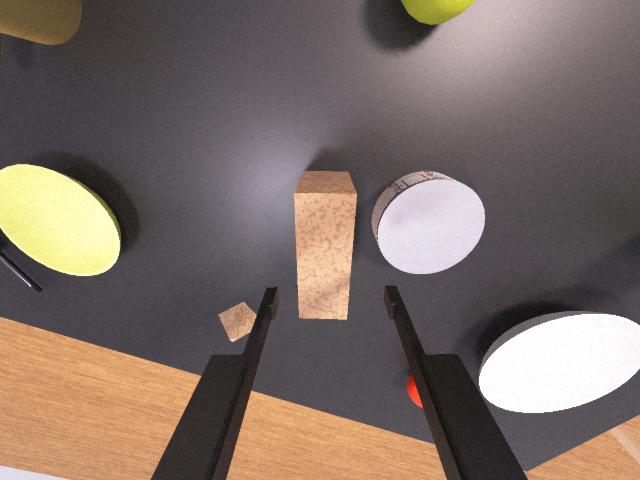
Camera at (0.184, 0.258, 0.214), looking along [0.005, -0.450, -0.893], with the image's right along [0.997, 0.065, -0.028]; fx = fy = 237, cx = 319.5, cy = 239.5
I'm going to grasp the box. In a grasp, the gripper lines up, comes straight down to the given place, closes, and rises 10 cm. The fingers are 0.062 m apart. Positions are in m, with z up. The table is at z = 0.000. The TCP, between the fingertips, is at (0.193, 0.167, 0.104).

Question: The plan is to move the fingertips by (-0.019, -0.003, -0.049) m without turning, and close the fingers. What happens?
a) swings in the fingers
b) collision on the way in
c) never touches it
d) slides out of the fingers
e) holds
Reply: b

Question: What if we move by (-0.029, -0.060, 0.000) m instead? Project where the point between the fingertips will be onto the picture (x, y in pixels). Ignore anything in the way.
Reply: (283, 357)

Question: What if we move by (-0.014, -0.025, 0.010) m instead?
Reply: (303, 334)

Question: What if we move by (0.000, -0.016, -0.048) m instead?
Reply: (328, 269)

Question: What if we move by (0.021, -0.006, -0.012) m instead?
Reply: (362, 289)

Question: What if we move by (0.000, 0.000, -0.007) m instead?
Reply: (330, 286)

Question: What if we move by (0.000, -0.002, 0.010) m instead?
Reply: (331, 307)

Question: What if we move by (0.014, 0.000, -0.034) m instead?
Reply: (349, 263)

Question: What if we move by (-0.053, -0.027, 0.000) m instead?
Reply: (244, 321)
